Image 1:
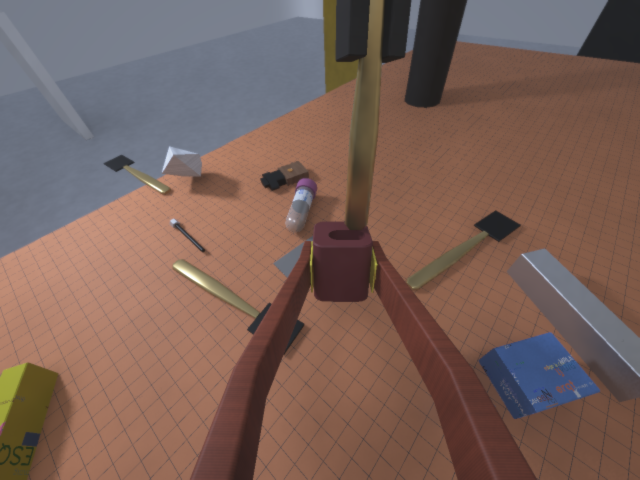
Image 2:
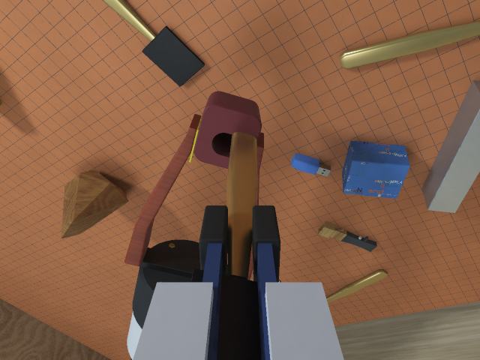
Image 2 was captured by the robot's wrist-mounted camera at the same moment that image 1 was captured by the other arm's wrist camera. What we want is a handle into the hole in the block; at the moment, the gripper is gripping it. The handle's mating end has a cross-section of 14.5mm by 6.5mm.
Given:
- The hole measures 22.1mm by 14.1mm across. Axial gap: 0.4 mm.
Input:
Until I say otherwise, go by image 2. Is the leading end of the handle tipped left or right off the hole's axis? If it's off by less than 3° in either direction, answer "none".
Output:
none
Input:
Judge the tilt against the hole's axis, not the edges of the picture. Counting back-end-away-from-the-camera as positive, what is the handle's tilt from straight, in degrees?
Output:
7.0 degrees
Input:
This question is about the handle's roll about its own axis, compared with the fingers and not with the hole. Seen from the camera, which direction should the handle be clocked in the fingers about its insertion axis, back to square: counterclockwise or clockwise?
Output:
counterclockwise
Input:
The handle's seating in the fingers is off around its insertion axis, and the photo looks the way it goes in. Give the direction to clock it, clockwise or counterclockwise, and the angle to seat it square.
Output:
counterclockwise, 15.0°
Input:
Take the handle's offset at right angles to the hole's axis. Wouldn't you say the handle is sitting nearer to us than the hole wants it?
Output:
Yes
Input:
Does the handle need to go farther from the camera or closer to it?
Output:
Farther from the camera, by 6.6 mm.
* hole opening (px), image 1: [346, 234]
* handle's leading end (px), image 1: [355, 228]
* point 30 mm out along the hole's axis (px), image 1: [348, 186]
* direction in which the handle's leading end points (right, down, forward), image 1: [0.00, 0.83, 0.56]
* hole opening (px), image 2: [230, 146]
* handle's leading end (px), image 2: [244, 136]
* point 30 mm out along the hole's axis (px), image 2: [228, 164]
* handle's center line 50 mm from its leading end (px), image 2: [242, 179]
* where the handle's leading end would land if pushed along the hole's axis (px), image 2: [244, 135]
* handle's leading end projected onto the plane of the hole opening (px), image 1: [355, 229]
